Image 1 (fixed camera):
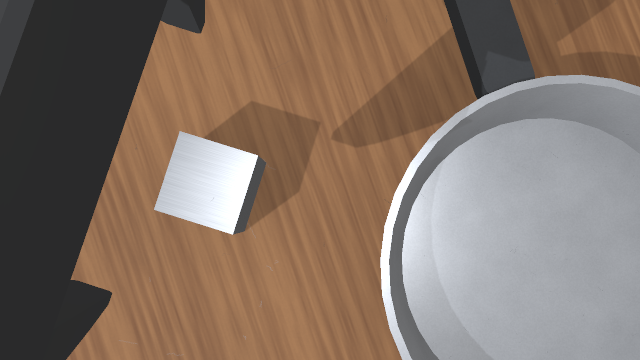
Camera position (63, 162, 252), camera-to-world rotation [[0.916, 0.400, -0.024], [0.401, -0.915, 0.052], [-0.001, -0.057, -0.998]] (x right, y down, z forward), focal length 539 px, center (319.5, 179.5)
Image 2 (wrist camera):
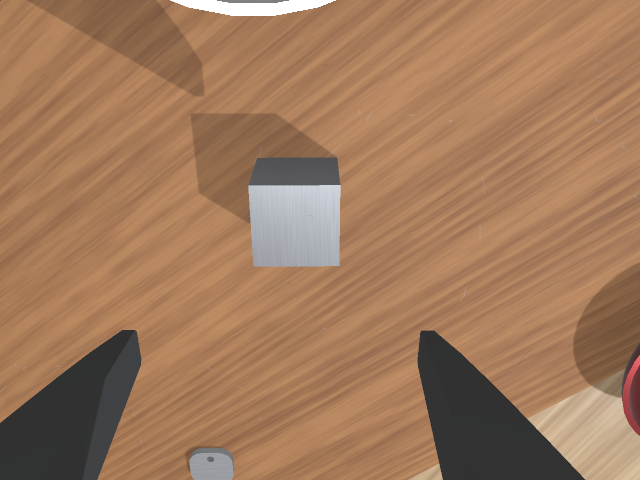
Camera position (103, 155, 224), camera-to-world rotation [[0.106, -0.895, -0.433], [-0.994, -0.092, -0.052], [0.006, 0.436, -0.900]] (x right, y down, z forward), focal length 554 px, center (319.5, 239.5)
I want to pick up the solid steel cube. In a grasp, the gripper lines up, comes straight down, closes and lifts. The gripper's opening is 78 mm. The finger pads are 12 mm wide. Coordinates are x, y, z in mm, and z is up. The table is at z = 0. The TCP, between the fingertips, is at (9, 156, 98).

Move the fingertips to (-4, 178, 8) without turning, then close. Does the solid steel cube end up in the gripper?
No.

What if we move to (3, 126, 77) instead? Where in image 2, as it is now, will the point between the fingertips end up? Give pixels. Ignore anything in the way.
(374, 328)
